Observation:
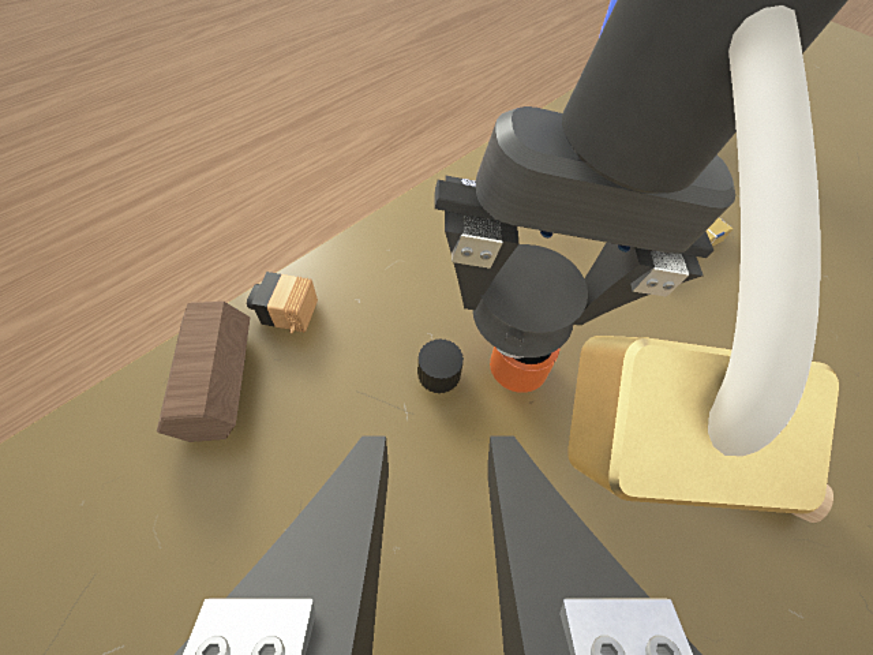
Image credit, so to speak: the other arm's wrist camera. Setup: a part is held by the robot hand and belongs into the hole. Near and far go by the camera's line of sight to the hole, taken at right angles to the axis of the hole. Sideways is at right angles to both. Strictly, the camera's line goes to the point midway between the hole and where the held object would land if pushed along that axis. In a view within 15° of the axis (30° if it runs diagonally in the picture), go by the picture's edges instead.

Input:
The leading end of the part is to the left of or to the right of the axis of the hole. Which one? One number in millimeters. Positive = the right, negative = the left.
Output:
-8.6
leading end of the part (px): (514, 338)
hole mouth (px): (528, 342)
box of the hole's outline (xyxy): [503, 321, 553, 364]
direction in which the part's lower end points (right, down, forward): [-0.05, 0.54, 0.84]
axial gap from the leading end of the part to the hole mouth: 1.7 mm
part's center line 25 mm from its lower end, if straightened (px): (522, 314)
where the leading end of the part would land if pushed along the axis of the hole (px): (513, 339)
